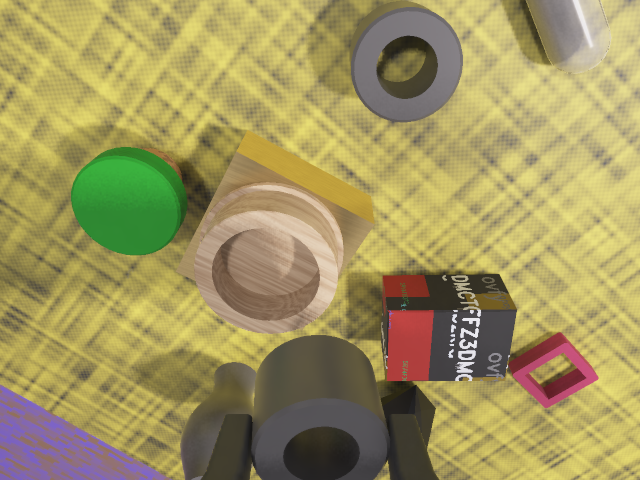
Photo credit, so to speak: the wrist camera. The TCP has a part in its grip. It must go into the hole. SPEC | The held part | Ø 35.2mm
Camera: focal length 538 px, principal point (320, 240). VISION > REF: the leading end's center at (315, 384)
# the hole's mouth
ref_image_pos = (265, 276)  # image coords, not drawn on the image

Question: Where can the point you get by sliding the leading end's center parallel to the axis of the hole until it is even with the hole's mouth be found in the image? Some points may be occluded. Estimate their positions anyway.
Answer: (319, 311)
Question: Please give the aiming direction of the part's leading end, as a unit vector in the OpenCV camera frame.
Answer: [-0.07, -0.44, 0.90]
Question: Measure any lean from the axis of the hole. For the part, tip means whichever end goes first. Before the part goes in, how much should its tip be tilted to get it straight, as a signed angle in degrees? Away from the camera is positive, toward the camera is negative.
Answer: -3°
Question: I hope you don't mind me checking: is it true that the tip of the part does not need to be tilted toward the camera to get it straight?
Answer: No
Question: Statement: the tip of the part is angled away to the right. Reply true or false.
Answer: false
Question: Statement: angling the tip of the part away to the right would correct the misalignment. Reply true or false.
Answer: true
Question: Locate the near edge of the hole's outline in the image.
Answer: (270, 228)
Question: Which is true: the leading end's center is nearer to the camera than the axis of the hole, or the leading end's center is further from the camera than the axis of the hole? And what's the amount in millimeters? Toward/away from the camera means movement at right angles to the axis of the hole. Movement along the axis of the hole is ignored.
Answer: 12 mm further
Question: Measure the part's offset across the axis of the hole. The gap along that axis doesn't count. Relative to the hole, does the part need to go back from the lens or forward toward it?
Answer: Forward toward the lens, 12 mm.
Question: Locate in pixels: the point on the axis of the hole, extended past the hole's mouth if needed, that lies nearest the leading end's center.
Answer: (250, 344)
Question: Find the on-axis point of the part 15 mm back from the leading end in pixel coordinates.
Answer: (318, 421)
